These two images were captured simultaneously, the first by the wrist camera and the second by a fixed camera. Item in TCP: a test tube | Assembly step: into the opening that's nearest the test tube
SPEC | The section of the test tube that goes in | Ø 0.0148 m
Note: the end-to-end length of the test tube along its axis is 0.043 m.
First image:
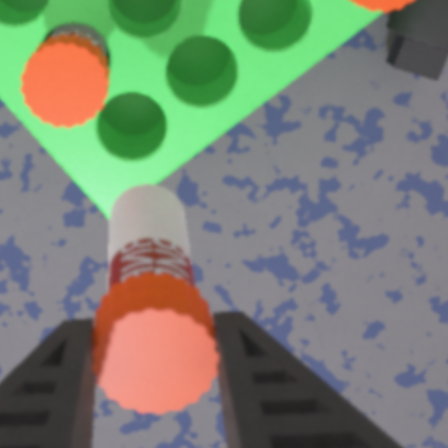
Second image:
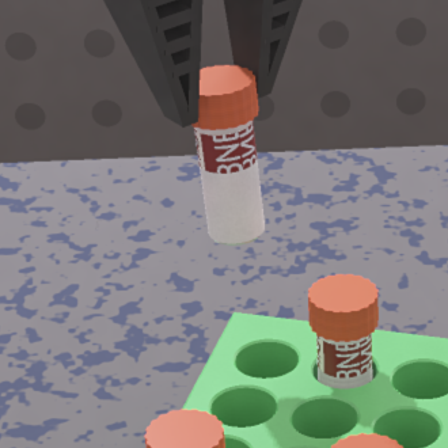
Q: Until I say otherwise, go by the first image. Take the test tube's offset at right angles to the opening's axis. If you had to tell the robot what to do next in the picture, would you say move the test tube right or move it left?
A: I'd say move it left.
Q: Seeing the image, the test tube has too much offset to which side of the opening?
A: The right
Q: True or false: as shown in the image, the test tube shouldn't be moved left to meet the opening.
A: False
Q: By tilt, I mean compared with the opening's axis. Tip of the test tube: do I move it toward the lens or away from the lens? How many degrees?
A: Away from the lens, 4.1°
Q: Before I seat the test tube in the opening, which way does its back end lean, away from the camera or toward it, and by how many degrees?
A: Away from the camera, by 4.1 degrees.
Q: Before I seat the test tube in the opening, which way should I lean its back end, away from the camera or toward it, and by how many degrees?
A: Toward the camera, by 4.1 degrees.
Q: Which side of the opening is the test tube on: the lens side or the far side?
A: the far side
